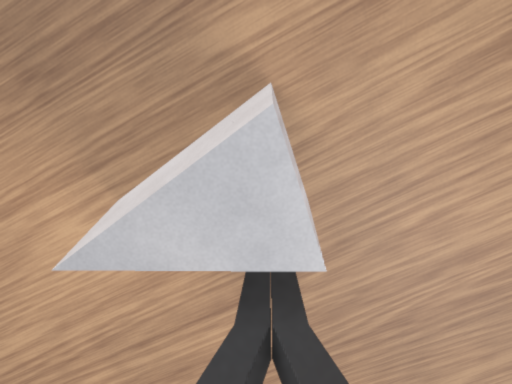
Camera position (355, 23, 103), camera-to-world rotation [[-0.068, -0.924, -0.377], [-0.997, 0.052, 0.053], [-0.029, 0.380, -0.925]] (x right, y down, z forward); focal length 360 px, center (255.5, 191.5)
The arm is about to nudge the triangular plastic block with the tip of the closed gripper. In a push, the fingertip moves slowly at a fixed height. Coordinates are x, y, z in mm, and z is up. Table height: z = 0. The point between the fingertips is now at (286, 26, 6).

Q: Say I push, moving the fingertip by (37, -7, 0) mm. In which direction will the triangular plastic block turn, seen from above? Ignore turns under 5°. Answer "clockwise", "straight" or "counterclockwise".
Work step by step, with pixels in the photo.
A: The push goes from (270, 276) to (288, 167).
In the photo, it goes mostly up.
The center of mass is at (222, 188). Projected to the push's height, it's at (227, 171).
The push's line passes right of the center of mass.
Pushing up, right of the center of mass, turns it counterclockwise.
Answer: counterclockwise

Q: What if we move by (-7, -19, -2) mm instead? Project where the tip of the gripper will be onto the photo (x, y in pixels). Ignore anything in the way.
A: (329, 287)

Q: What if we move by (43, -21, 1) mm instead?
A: (339, 145)

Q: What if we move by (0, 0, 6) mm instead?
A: (270, 288)

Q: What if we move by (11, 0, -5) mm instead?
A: (268, 239)
